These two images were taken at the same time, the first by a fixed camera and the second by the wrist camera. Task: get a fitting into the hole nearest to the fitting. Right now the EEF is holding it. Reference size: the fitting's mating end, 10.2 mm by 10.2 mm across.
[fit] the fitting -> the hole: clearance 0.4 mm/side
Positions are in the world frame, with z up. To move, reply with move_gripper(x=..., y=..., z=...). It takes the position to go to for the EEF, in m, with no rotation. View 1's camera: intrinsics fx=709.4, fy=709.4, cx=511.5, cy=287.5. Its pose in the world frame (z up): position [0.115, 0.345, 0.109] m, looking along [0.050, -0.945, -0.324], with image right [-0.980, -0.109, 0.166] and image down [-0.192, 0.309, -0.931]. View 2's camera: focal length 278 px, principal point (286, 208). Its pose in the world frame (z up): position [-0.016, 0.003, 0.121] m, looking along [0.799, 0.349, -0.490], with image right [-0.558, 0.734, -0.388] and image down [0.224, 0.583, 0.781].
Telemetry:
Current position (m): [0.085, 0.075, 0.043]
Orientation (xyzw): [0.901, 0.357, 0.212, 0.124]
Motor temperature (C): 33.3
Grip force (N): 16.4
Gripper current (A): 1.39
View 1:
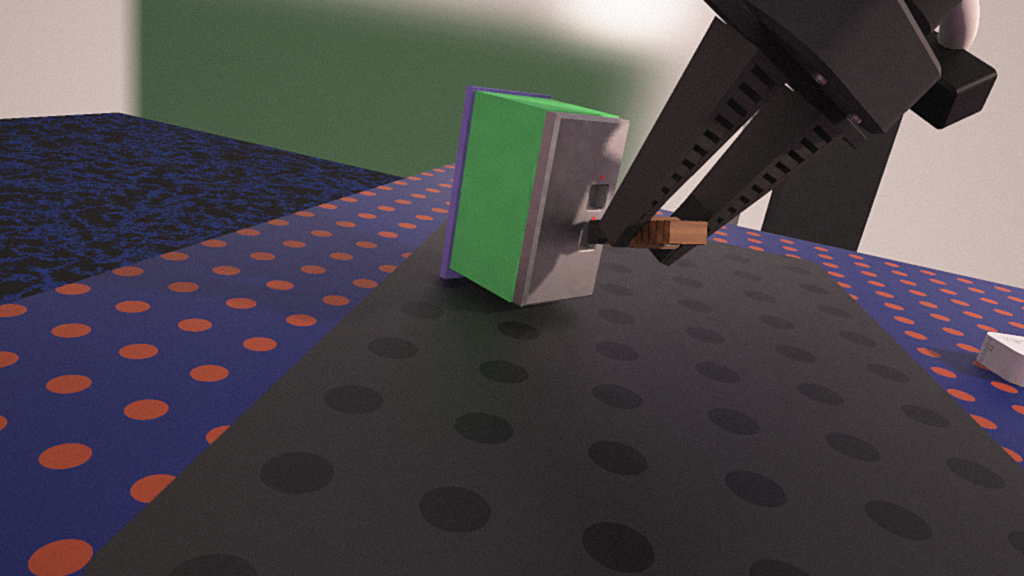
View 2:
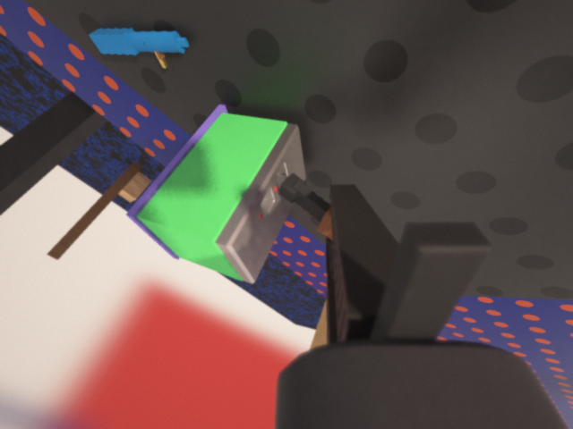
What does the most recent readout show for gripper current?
1.39 A
